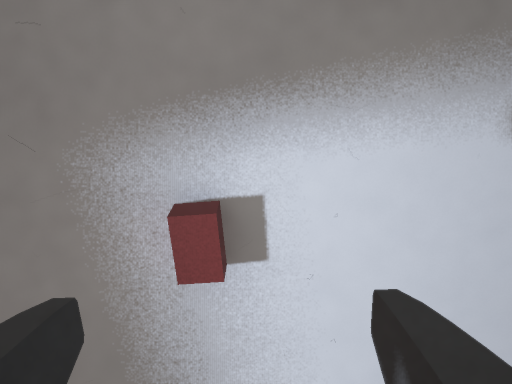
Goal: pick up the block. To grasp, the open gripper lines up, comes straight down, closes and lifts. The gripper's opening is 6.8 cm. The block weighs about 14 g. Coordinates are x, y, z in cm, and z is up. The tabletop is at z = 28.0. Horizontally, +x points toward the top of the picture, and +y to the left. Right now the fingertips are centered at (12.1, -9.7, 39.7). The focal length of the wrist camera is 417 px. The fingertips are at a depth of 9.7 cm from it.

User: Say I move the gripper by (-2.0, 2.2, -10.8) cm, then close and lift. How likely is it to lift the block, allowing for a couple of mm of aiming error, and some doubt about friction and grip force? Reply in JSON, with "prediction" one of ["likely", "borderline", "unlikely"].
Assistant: {"prediction": "likely"}

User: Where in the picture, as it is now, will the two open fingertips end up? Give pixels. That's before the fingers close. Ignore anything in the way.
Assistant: (130, 217) and (267, 213)
